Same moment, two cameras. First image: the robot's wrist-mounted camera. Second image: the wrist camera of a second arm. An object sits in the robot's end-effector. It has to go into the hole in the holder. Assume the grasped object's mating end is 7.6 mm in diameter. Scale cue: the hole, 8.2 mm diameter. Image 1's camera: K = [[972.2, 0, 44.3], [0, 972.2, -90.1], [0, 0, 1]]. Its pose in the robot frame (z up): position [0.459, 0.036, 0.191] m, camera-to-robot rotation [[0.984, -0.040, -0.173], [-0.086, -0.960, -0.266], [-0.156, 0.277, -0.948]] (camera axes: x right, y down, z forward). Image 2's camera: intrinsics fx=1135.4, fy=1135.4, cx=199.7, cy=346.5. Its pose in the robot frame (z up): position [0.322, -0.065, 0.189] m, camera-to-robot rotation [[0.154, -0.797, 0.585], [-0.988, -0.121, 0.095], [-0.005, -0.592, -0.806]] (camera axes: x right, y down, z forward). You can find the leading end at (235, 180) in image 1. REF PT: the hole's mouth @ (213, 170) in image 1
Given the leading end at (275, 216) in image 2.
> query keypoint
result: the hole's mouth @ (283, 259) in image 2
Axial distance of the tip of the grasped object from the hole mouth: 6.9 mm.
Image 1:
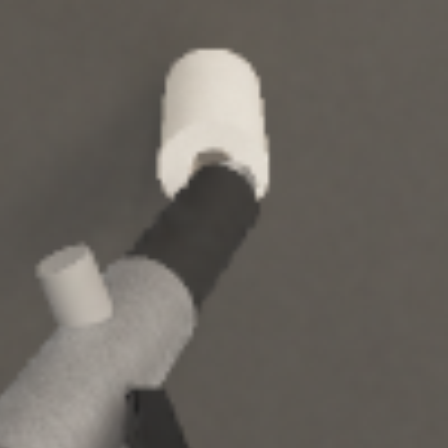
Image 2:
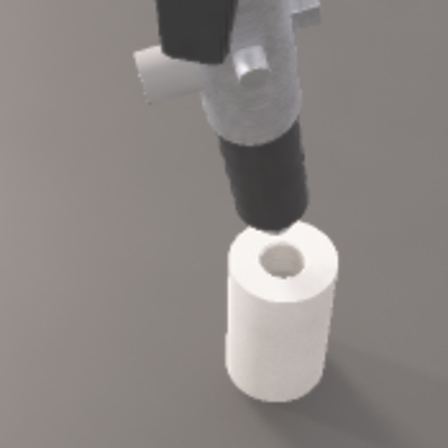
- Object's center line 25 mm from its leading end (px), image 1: (185, 250)
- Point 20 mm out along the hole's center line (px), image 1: (214, 236)
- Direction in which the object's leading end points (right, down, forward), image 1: [0.48, -0.19, 0.86]
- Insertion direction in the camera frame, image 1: [0.16, -0.28, 0.95]
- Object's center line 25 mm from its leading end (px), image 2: (262, 151)
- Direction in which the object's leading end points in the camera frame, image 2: [0.14, 0.31, 0.94]
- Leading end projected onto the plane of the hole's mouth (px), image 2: (273, 242)
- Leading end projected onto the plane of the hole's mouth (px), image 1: (234, 159)

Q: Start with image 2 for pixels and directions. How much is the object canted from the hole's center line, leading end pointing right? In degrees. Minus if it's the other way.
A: 6

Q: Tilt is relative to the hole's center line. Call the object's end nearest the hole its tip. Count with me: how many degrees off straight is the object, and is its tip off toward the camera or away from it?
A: 19 degrees, away from the camera.

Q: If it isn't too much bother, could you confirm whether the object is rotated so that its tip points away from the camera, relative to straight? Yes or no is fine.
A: Yes

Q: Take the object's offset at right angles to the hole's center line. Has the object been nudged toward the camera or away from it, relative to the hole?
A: Away from it

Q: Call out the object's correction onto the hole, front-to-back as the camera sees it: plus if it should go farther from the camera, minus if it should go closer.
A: -4 mm

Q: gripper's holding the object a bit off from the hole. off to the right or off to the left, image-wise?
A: to the left

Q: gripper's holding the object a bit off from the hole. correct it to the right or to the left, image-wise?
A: to the right
